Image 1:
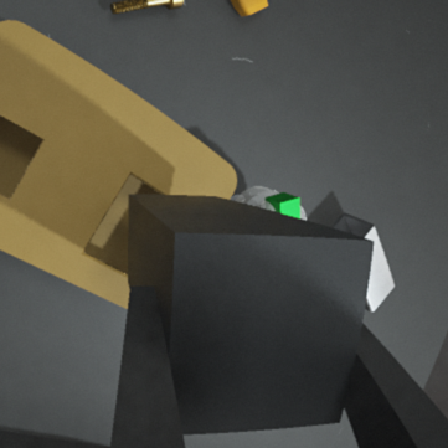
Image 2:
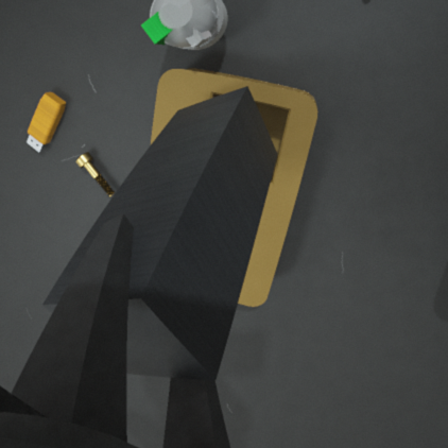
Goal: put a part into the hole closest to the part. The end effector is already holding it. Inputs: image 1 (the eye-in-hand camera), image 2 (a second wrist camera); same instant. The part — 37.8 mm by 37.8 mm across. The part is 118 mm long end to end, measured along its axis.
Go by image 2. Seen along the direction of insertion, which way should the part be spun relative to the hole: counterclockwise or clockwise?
It should be spun clockwise.
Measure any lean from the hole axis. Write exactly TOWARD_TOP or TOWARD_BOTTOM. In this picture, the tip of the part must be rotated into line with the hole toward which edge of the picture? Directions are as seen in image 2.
TOWARD_BOTTOM
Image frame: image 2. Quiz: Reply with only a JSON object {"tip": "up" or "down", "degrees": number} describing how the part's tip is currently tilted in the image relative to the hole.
{"tip": "up", "degrees": 19.0}
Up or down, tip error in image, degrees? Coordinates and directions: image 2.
Up 19.0°
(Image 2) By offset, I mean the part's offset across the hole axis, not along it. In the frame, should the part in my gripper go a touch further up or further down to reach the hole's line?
down
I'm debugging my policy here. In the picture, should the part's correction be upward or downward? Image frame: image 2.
Downward
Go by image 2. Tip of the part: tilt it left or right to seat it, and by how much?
Left by 2.0°
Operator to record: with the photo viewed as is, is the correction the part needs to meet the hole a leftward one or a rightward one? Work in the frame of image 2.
Rightward
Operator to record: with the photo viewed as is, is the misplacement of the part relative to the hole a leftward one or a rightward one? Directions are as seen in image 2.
Leftward
